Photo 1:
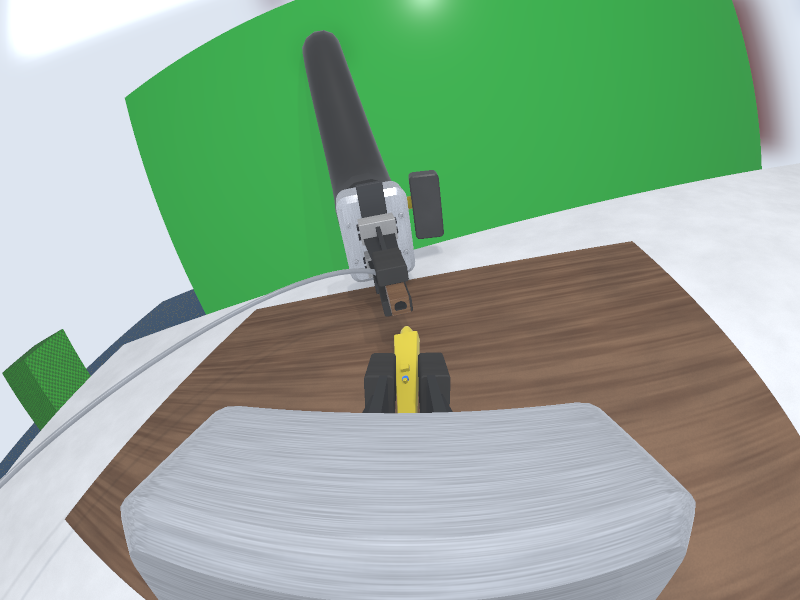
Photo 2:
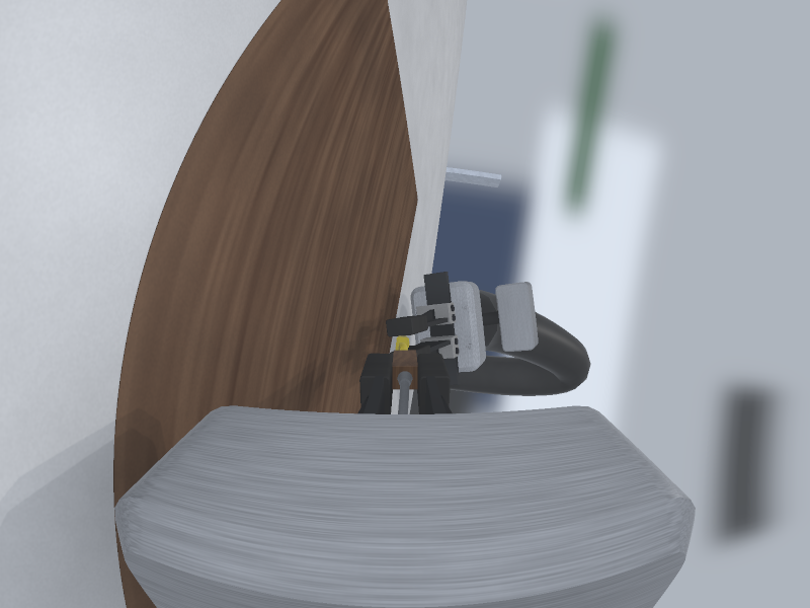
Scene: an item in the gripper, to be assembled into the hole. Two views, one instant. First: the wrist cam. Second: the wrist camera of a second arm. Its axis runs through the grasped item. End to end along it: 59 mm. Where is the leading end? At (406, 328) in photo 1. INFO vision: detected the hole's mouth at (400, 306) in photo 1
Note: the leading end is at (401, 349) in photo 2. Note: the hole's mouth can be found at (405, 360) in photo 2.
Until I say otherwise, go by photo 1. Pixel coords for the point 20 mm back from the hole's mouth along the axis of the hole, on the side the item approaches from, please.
(407, 326)

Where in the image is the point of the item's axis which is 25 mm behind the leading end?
(407, 360)

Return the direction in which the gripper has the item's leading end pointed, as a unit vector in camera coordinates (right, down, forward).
[0.01, -0.54, 0.84]

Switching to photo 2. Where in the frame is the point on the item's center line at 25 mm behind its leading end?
(401, 344)

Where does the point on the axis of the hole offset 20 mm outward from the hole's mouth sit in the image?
(405, 348)

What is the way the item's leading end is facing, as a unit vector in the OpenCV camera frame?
[0.00, -0.01, -1.00]

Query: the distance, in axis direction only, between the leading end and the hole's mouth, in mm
19

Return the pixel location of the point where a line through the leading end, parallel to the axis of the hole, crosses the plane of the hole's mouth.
(401, 360)

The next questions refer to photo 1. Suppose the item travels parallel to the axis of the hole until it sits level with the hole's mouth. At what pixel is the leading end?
(400, 309)

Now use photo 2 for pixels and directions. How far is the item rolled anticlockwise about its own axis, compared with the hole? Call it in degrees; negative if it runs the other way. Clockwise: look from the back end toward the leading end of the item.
6.9

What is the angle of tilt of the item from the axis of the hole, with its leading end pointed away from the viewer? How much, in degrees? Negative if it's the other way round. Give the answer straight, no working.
-10.5

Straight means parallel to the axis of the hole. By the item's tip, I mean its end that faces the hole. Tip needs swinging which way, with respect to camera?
Away from the camera.
